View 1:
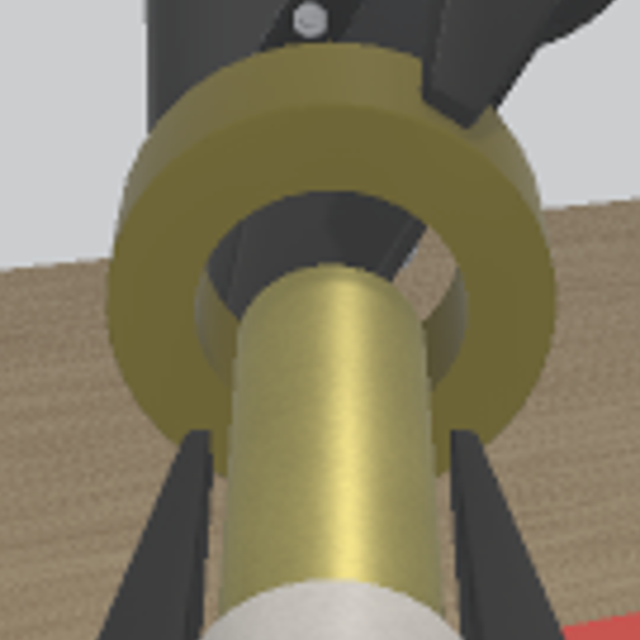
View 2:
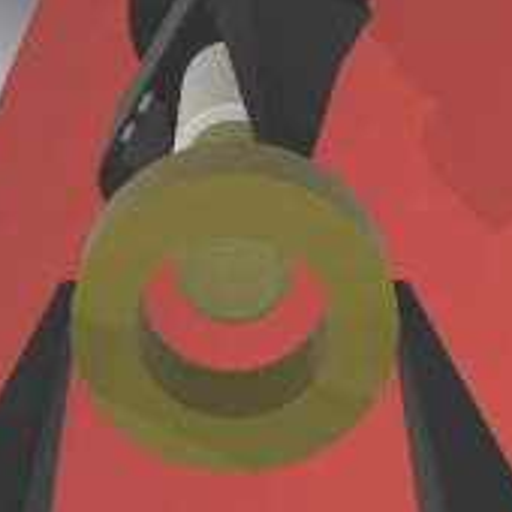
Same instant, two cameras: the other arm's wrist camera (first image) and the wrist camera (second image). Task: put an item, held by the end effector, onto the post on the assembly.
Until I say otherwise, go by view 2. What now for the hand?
It's lined up and straight, so slide it straight on.
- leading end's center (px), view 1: [331, 314]
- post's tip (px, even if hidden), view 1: [331, 339]
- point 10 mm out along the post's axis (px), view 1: [331, 288]
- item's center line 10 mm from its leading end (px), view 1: [331, 265]
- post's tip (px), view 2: [233, 274]
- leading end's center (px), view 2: [233, 287]
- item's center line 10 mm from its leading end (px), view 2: [233, 316]
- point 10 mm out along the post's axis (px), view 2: [233, 301]
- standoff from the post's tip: 5 mm
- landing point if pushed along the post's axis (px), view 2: [233, 274]
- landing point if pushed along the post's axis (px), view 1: [331, 339]
